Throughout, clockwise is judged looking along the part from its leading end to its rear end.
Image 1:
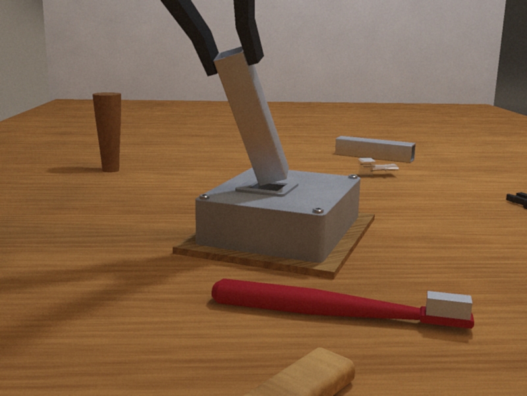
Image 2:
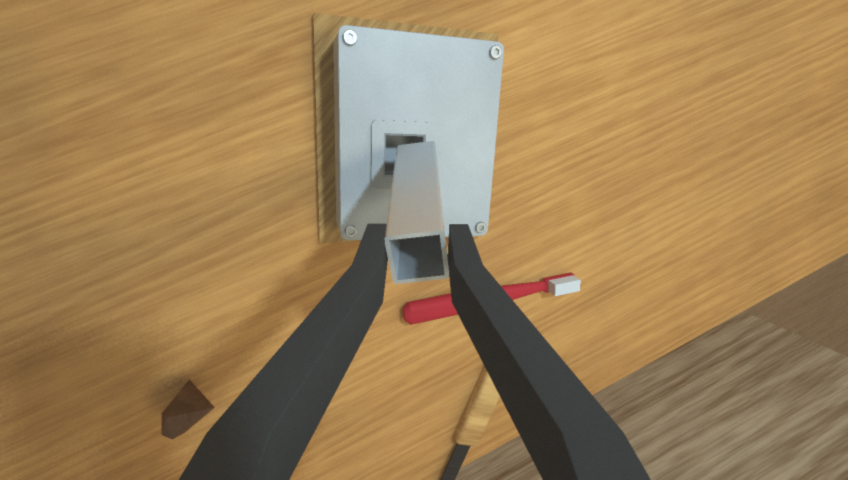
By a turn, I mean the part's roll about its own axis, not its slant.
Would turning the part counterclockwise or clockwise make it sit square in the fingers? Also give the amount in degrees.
8° counterclockwise
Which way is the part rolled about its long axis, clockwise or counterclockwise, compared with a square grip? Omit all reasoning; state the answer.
clockwise
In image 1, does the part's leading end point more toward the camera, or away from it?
away
